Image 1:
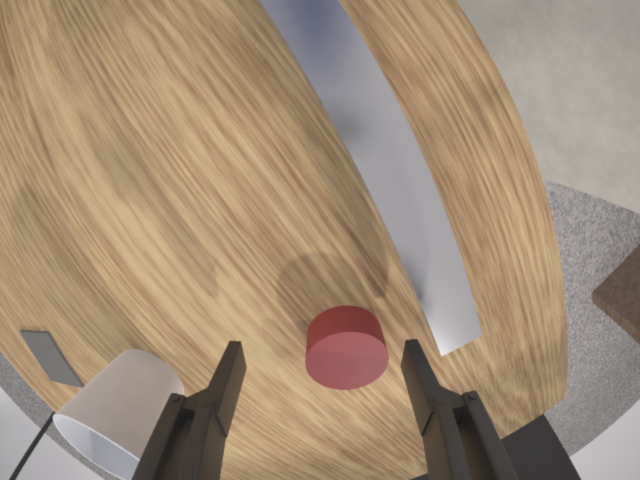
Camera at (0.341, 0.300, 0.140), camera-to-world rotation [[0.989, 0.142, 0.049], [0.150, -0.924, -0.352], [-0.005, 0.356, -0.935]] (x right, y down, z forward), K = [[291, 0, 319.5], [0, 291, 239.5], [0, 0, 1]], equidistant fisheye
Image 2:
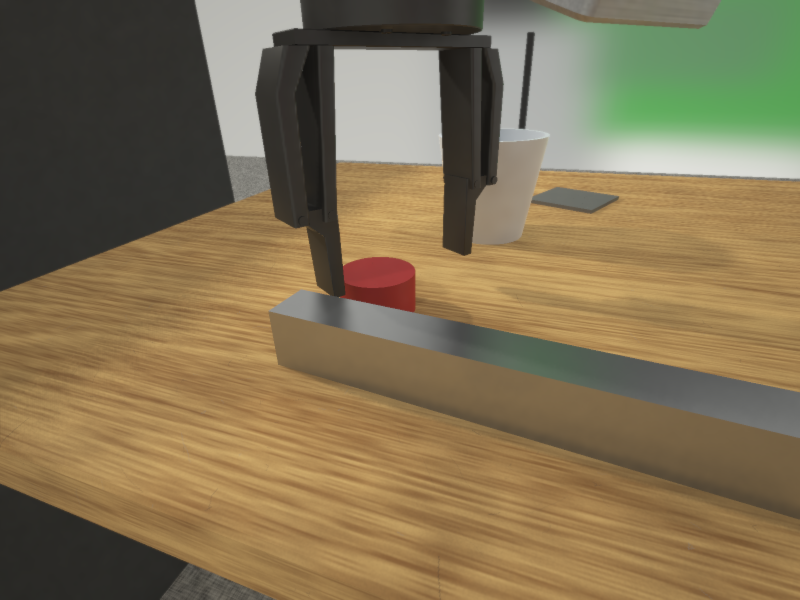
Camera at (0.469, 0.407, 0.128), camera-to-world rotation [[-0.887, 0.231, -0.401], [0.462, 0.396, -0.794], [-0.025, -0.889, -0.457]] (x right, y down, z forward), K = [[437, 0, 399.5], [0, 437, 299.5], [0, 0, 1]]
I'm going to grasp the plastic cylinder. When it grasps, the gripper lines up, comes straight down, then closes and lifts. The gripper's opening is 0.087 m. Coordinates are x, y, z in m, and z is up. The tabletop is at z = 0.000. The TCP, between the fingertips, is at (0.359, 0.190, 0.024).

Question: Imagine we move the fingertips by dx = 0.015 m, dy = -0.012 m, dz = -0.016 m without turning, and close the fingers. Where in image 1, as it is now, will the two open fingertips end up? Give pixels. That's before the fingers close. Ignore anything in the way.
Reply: (273, 355) and (413, 351)

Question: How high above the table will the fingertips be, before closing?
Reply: 0.008 m

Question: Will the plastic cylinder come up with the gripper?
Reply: Yes
